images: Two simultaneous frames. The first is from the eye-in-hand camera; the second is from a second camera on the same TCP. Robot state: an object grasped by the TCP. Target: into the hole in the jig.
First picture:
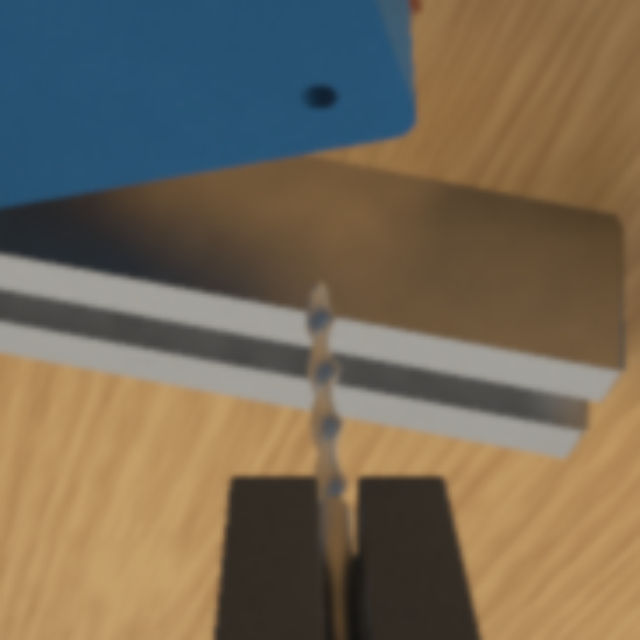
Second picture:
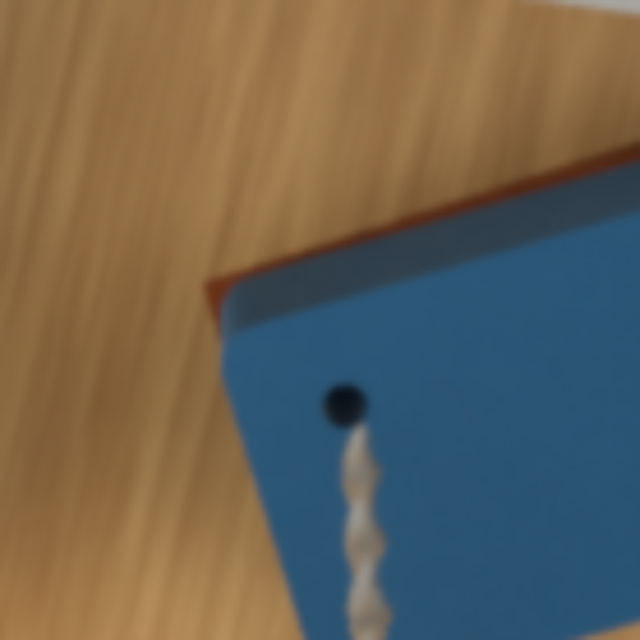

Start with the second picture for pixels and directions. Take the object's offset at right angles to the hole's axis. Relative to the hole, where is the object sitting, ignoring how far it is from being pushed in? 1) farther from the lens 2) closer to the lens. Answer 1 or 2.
2
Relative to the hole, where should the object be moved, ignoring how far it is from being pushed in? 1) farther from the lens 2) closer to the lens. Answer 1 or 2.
1
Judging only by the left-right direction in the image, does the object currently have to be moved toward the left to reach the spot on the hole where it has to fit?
Yes
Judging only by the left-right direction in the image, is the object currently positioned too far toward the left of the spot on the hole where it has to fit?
No
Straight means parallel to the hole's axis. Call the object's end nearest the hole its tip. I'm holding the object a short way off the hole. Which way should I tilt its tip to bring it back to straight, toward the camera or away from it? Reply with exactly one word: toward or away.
away
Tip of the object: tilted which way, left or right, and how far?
4° to the right
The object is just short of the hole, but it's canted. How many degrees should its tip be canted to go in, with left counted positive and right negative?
+4°
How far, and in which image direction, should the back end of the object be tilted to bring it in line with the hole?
4° to the right
